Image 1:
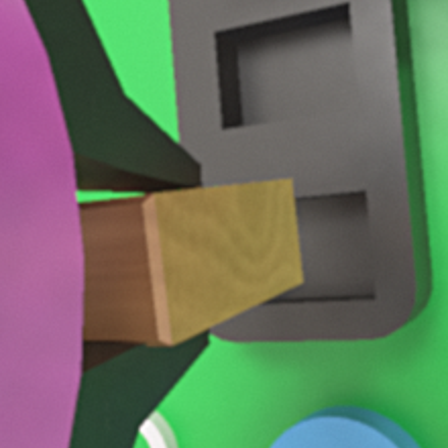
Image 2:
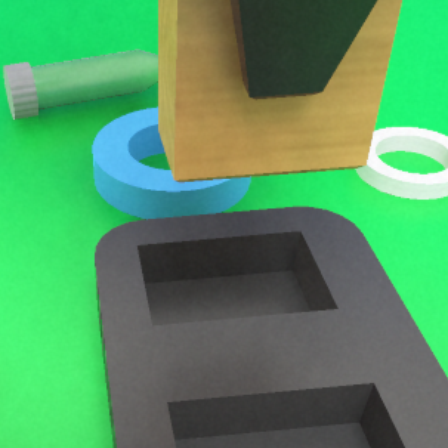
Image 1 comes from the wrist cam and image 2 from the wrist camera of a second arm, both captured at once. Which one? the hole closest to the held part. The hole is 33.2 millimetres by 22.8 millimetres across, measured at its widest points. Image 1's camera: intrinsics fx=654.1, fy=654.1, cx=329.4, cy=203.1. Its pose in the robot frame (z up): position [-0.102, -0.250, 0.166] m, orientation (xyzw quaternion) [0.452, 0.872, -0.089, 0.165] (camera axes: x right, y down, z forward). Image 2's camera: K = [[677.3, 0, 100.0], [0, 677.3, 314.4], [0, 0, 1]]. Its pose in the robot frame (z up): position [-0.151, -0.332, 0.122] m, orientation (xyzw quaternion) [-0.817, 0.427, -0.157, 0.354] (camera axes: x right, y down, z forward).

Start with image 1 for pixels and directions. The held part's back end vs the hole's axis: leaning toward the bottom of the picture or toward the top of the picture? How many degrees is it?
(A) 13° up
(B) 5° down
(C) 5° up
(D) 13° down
B
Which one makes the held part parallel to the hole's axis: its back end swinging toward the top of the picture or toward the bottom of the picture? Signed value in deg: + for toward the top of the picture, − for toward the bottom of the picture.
5
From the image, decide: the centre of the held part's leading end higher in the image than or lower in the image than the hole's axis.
higher
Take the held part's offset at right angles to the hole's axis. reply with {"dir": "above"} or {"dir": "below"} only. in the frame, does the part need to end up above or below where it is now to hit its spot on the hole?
{"dir": "below"}
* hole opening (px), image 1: (298, 250)
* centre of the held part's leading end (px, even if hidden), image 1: (227, 235)
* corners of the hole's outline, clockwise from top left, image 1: (227, 205), (366, 190), (376, 299), (235, 305)
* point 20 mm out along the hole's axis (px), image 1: (254, 256)
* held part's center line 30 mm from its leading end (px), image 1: (113, 263)
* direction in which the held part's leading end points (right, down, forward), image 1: [0.36, -0.08, 0.93]
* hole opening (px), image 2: (231, 275)
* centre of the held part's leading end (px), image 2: (255, 151)
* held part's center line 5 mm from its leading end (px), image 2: (258, 120)
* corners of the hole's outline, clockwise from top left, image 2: (136, 245), (300, 230), (338, 308), (152, 325)
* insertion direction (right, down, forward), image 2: [0.05, 0.71, 0.70]
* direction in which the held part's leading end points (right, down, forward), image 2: [0.05, 0.77, 0.63]
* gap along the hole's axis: 2.90 cm
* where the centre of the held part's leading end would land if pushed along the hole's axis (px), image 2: (237, 290)
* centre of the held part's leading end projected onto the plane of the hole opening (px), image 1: (296, 229)
